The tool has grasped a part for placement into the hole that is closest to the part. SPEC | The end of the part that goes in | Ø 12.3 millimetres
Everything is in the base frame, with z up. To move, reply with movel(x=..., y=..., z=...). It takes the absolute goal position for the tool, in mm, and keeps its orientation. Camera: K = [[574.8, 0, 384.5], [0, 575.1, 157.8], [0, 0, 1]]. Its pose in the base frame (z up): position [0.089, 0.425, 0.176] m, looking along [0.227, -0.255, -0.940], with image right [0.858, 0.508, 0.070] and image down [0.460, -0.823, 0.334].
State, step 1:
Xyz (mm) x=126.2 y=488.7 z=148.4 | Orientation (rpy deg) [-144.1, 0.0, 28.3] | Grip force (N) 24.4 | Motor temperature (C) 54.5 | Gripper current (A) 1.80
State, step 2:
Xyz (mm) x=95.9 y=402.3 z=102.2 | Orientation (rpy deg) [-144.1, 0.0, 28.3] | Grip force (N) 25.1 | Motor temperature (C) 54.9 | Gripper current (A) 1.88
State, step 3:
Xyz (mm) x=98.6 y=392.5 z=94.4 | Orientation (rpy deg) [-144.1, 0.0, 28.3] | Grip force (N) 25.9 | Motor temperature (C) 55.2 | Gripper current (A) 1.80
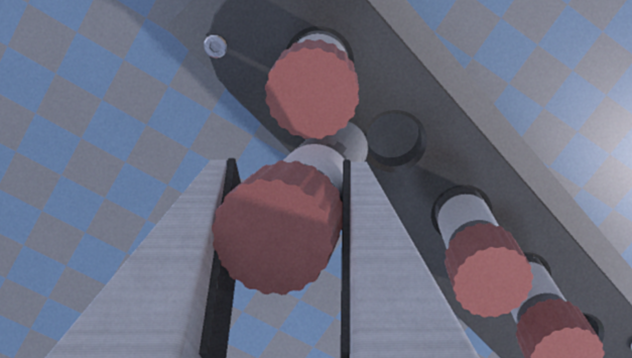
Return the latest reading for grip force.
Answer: 25.9 N
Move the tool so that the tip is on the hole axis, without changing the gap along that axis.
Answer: movel(x=109.5, y=398.2, z=94.4)
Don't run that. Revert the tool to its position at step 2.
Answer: movel(x=95.9, y=402.3, z=102.2)
